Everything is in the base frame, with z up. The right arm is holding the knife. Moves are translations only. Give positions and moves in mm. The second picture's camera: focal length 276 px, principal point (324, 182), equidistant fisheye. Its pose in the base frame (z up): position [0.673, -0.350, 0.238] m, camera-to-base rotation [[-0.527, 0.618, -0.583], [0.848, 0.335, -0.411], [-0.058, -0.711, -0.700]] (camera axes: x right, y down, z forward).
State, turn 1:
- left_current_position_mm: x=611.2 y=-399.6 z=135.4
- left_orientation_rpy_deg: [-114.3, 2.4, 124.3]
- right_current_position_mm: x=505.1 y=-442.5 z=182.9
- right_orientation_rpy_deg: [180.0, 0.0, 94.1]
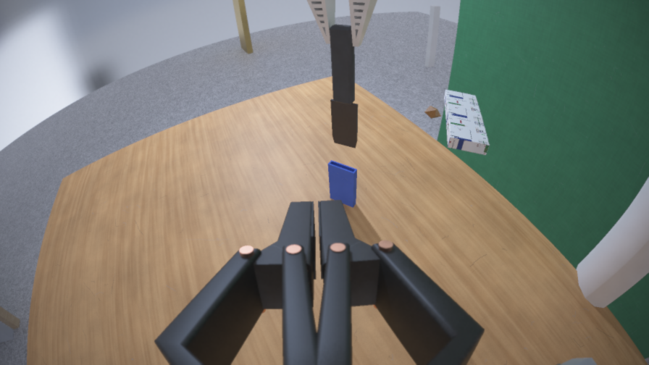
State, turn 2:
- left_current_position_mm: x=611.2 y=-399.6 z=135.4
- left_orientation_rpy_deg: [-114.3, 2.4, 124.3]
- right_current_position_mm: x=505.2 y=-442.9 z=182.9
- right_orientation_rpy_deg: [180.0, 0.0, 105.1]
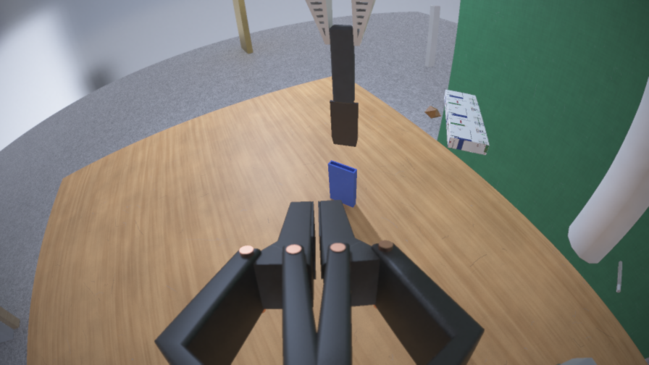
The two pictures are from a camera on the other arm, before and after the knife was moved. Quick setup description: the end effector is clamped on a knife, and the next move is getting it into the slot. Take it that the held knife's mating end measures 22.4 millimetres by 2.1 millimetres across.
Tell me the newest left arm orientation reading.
[-114.3, 2.4, 124.3]
